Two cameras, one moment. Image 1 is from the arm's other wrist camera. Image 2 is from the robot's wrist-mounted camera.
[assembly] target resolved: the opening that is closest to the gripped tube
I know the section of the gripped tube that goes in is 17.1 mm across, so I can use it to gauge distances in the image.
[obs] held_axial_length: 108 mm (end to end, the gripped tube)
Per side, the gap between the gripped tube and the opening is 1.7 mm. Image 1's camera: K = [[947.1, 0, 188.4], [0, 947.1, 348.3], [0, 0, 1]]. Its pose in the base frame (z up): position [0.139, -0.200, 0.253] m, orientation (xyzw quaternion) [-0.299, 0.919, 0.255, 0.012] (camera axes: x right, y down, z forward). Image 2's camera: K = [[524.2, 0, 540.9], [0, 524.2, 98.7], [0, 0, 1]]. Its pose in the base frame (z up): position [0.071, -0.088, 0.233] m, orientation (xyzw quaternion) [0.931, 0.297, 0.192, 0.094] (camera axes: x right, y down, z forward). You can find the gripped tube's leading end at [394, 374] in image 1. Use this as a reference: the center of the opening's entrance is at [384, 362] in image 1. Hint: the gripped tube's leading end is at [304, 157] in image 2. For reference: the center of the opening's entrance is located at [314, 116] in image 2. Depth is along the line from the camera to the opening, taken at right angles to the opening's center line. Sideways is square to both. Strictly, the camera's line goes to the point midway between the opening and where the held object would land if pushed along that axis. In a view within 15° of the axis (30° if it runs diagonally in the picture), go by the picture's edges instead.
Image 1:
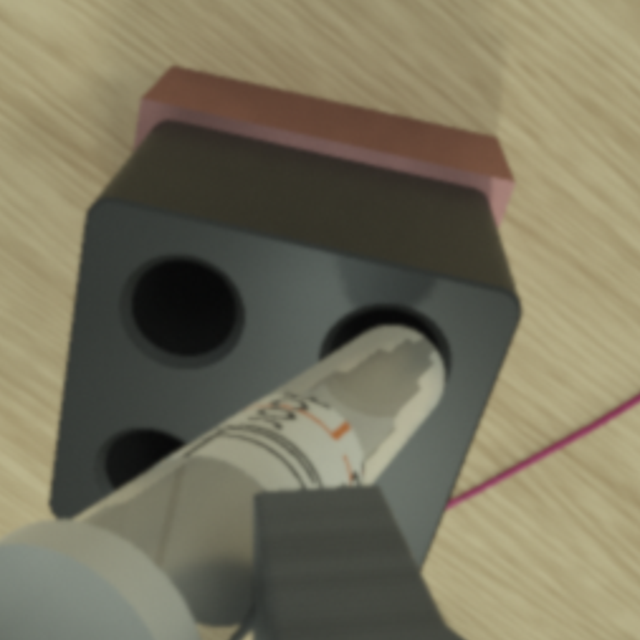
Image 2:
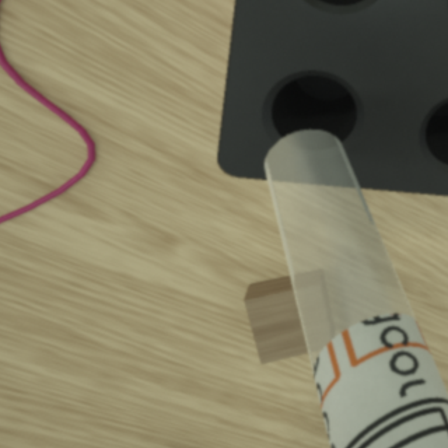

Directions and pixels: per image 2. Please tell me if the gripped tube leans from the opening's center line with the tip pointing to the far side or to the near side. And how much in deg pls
near side, 11 degrees

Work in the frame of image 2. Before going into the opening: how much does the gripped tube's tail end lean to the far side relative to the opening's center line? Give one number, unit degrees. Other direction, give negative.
11
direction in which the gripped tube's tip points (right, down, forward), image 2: [-0.51, -0.52, 0.69]

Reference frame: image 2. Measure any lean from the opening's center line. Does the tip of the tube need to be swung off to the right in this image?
Yes.

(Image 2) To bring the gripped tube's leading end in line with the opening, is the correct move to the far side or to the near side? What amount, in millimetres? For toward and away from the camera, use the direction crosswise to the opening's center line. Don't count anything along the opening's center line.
near side, 5.5 mm

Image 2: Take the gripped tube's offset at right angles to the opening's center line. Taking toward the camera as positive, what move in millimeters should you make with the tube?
5.5 mm
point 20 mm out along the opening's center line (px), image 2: [306, 144]
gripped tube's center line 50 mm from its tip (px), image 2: [363, 334]
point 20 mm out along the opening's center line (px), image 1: [385, 418]
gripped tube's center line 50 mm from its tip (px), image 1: [303, 455]
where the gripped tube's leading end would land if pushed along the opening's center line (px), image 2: [310, 136]
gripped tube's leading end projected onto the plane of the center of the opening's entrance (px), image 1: [393, 336]
